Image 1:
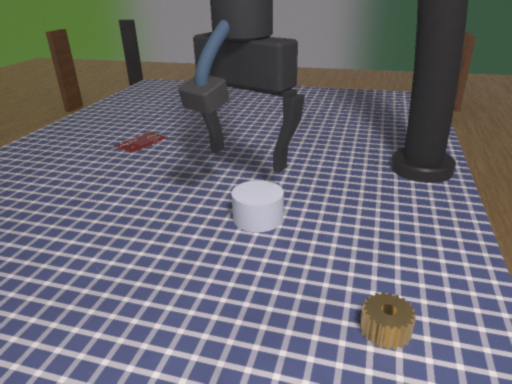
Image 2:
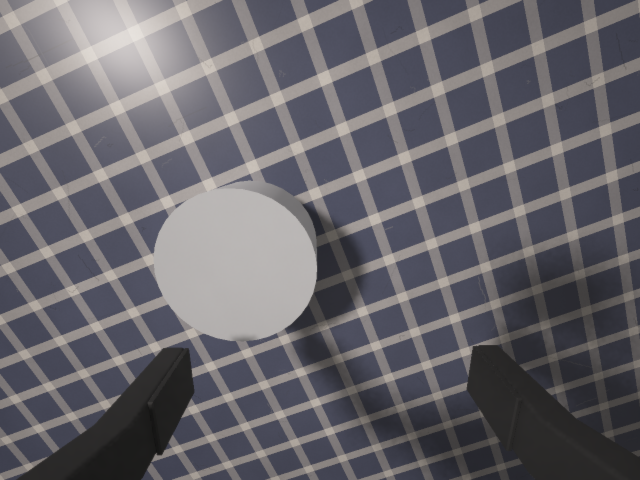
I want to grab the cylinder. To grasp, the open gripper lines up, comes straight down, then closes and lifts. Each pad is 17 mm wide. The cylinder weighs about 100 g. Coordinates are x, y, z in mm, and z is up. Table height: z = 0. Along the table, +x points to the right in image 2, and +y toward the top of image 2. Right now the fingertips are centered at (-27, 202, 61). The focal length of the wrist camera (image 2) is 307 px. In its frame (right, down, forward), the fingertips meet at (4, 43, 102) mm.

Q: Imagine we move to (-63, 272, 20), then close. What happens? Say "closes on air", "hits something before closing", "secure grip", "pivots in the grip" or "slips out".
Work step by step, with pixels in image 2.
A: Open fingertips: (122, 151) and (352, 151)
Their height above the table: 20 mm
Way in: clear.
Between the pads: nothing. They close 5 mm to the side of it.
Answer: closes on air
